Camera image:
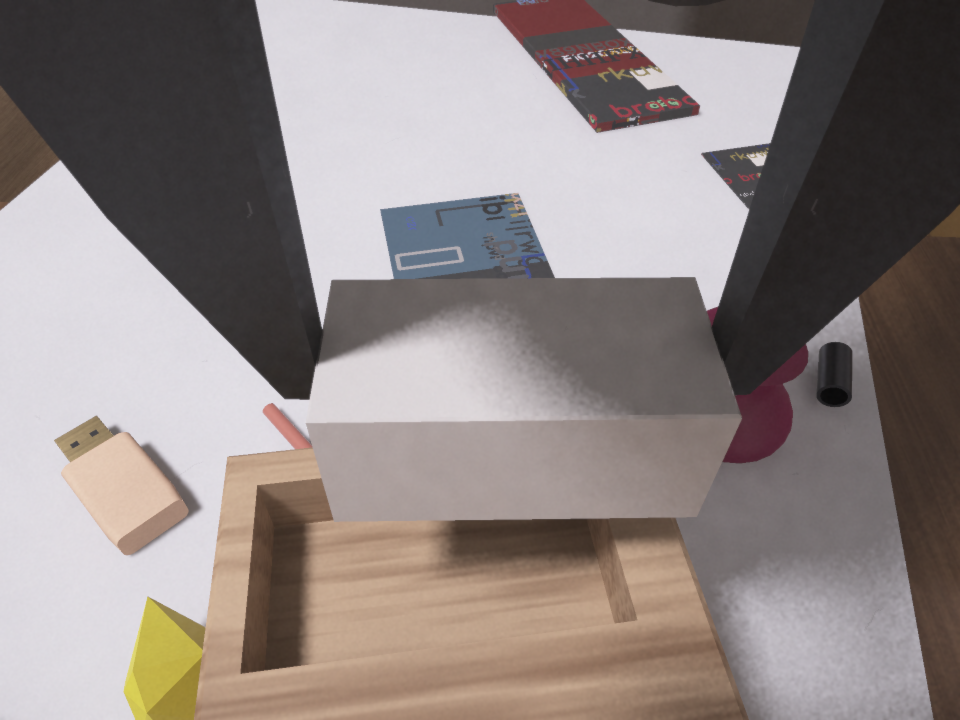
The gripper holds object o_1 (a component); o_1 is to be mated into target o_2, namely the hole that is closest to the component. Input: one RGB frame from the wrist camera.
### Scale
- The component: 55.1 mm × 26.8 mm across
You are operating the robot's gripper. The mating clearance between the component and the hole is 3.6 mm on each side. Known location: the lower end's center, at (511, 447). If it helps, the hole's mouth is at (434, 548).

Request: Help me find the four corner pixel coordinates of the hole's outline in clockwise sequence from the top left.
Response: (257, 485), (587, 448), (637, 620), (240, 673)
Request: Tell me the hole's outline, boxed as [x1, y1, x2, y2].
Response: [240, 448, 637, 673]
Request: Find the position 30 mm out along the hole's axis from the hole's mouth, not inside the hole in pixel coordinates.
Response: (424, 444)
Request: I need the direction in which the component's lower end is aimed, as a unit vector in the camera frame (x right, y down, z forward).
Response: [-0.01, 0.67, 0.74]
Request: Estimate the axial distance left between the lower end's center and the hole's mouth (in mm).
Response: 16.0 mm
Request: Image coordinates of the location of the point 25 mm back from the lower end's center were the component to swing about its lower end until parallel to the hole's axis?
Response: (518, 341)
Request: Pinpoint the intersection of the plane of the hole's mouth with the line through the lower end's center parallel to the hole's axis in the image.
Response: (508, 500)
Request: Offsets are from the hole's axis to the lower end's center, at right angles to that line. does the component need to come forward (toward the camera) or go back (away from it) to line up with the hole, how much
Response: forward, 9.4 mm
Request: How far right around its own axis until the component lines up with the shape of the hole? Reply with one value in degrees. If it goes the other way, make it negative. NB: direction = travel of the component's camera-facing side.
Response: 7
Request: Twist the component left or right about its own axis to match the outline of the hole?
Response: Right
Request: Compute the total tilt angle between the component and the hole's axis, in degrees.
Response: 1°
